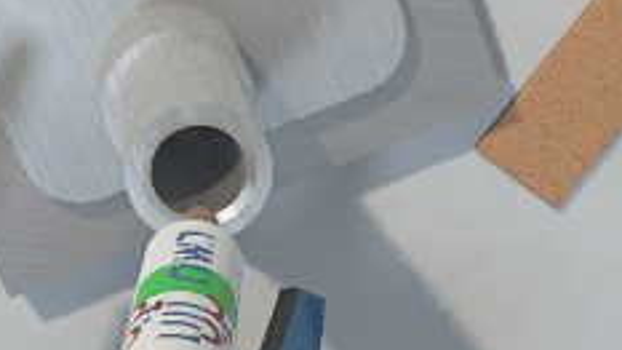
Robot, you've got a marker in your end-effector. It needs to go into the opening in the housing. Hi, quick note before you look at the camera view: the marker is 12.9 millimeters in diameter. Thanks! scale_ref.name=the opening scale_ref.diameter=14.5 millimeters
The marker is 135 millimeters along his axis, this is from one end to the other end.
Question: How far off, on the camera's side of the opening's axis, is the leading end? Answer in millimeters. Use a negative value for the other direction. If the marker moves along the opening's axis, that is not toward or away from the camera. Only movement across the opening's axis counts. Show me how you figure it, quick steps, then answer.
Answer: Leading end at x=204, y=203, opening at x=199, y=174
Gap along the axis ≈ 11.6 mm
Pushed straight in, it lands at x=196, y=177
Its miss has a component of 2.6 px further from the camera
Scale that way ≈ 6.38 px/mm
Offset = 2.6 / 6.38 = 0.4 mm
=> -0.4
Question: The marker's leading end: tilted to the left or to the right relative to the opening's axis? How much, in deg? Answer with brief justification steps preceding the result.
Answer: Leading end at x=204, y=203
30 mm back along its center line: x=189, y=289
If it were straight, that would be at x=226, y=282
The difference has a component of 37.6 px to the left
At about 7.98 px/mm, that's 37.6 / 7.98 = 4.7 mm
Its back end leans asin(4.7 / 30) = 9° that way, so its leading end points to the right
=> Right, 9°
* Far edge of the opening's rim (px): x=212, y=218
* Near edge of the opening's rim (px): x=186, y=129
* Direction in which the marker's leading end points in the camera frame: [0.00, -0.38, 0.92]
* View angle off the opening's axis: 19°
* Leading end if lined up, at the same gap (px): x=207, y=200
